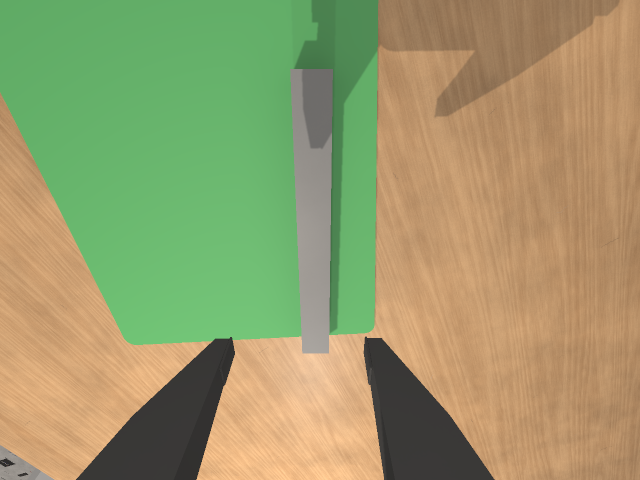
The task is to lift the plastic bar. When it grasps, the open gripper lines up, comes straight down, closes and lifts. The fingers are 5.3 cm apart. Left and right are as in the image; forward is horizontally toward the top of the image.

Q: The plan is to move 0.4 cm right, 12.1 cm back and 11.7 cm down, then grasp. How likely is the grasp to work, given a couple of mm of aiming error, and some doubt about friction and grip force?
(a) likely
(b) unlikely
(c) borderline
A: c

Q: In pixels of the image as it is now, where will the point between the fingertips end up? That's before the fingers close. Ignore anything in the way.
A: (315, 342)

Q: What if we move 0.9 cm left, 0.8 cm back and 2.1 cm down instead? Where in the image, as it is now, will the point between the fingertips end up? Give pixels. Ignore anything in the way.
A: (284, 323)

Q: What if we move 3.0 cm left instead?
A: (225, 344)

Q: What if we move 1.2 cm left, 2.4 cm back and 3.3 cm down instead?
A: (281, 329)

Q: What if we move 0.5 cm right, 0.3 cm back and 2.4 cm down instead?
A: (313, 311)
